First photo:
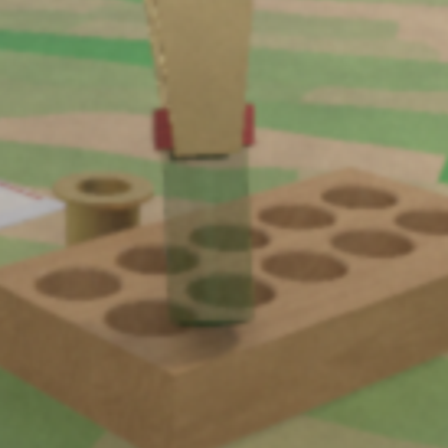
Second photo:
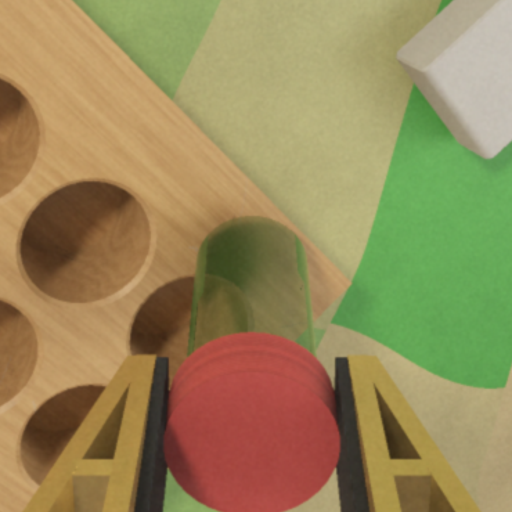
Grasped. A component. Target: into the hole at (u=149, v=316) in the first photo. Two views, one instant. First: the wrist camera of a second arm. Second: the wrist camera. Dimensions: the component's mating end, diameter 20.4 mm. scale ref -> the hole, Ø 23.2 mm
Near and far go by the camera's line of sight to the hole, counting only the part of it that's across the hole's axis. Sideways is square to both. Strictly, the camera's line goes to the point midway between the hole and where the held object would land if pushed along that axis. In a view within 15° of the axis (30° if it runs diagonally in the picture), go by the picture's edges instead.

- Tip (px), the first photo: x=211, y=323
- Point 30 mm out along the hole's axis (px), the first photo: x=153, y=203
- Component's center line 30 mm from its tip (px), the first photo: x=206, y=199
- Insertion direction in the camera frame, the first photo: [0.02, 0.93, 0.37]
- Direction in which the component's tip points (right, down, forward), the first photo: [0.05, 1.00, 0.03]
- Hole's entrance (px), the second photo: x=191, y=335
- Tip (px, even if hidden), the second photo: x=251, y=263
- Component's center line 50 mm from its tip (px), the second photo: x=251, y=436
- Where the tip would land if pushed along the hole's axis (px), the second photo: x=245, y=255
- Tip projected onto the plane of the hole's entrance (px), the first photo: x=210, y=335
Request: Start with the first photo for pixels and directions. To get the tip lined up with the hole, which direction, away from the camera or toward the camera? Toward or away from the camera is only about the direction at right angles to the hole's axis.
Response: Away
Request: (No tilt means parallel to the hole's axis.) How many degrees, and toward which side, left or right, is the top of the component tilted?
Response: 5 degrees, left
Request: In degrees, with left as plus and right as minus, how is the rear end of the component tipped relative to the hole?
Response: +5°
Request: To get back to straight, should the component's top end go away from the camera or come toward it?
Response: Toward
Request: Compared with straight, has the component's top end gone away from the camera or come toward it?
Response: Away
